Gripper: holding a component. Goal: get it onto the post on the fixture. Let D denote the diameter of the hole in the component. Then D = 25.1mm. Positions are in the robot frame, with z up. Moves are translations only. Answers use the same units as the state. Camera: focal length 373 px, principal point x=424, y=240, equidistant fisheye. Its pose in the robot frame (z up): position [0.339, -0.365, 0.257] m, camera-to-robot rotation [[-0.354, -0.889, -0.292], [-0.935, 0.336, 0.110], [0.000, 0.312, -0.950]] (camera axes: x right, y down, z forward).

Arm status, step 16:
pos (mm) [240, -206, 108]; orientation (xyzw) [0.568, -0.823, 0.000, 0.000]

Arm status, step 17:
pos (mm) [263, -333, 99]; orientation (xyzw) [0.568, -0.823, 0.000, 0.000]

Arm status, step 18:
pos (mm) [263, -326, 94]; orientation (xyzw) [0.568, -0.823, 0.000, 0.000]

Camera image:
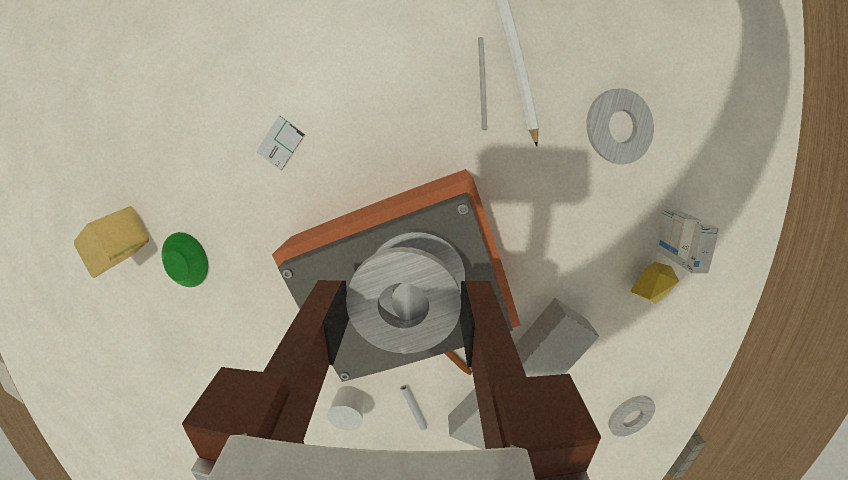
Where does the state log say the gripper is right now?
[263, -326, 94]
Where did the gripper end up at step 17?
[263, -333, 99]
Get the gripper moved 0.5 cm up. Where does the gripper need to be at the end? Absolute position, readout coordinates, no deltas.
[263, -326, 99]
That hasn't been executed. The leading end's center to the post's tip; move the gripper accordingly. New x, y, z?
[259, -331, 93]
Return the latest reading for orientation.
[0.568, -0.823, 0.000, 0.000]
